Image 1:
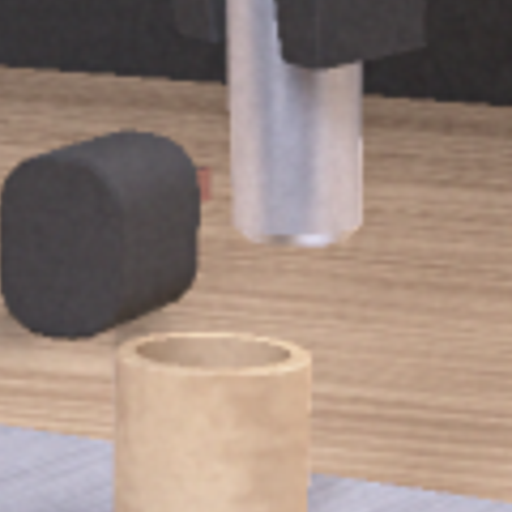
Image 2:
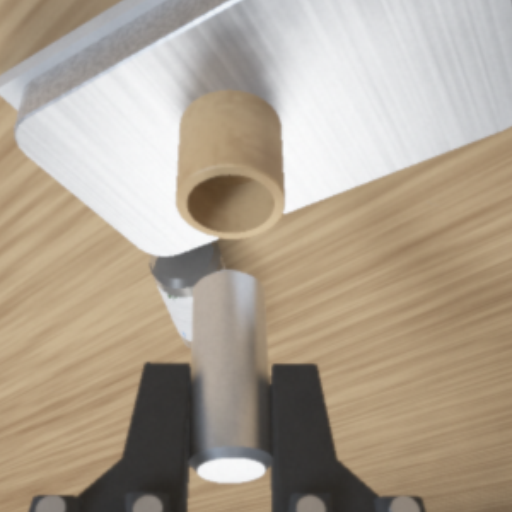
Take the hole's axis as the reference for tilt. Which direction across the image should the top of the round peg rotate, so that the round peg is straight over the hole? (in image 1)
Right
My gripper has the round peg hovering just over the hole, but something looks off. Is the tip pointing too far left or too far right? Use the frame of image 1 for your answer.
Too far right.
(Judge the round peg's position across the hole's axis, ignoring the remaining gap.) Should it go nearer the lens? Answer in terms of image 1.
Yes
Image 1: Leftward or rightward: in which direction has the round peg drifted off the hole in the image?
Rightward
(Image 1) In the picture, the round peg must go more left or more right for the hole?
More left
